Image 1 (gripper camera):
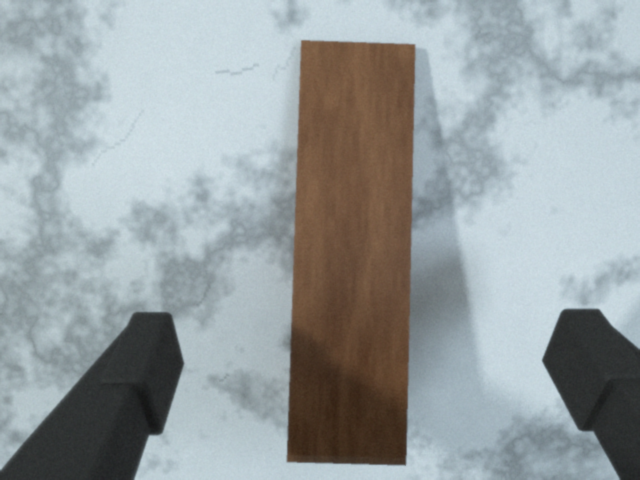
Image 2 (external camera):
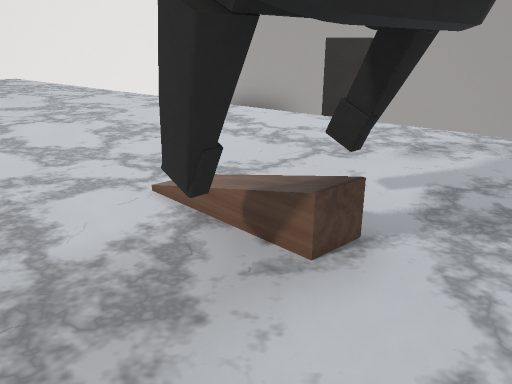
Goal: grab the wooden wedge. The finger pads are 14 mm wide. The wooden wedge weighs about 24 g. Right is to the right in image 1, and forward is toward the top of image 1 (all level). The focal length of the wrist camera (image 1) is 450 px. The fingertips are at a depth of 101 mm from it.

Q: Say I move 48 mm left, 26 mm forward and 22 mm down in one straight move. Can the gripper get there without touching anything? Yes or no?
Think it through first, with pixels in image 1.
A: Path of the gripper's tip: (364, 337) to (173, 212)
Height above the table: 27 mm to 6 mm
After 35 mm, a finger hits the wooden wedge at (410, 260).
Answer: No

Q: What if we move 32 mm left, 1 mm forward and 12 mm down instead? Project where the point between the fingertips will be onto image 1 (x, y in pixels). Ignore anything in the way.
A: (231, 315)
